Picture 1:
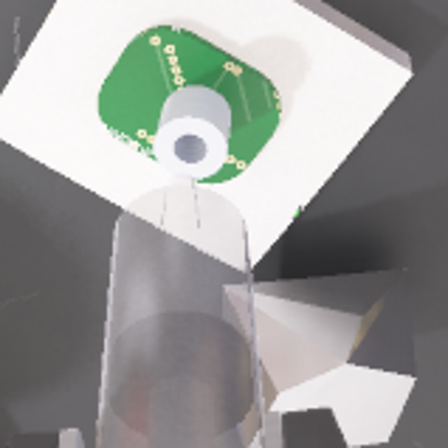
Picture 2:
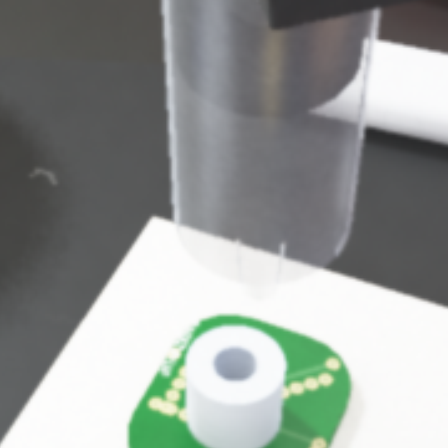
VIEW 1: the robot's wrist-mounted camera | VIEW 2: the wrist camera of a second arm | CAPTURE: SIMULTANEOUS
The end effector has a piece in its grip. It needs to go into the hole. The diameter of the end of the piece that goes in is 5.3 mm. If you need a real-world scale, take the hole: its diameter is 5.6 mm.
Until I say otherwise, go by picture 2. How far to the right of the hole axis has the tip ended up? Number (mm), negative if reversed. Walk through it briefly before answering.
Tip at [259, 285], hole at [235, 364]
Gap along the axis ≈ 13.7 mm
Pushed straight in, it lands at [255, 362]
Its miss has a component of 20.1 px right
Scale that way ≈ 8.42 px/mm
Offset = 20.1 / 8.42 = 2.4 mm
So: +2.4
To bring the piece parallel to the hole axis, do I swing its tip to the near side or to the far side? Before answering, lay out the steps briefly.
If it were straight, the piece would be seen about 42° from end-on
It's seen about 36° from end-on
Its rear end leans 42 - 36 = 6° to the near side, so its tip points to the far side
So: near side
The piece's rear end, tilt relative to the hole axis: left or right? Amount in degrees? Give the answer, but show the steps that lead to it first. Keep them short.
Tip at [259, 285]
30 mm back along its center line: [266, 94]
If it were straight, that would be at [269, 69]
The difference has a component of 2.1 px left
At about 10.92 px/mm, that's 2.1 / 10.92 = 0.2 mm
Its rear end leans asin(0.2 / 30) = 0° that way
So: 0 degrees
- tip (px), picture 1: [180, 184]
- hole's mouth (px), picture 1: [190, 149]
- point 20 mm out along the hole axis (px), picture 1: [175, 223]
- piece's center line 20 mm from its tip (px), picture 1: [180, 274]
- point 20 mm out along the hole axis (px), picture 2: [238, 248]
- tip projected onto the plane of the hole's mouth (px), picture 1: [190, 136]
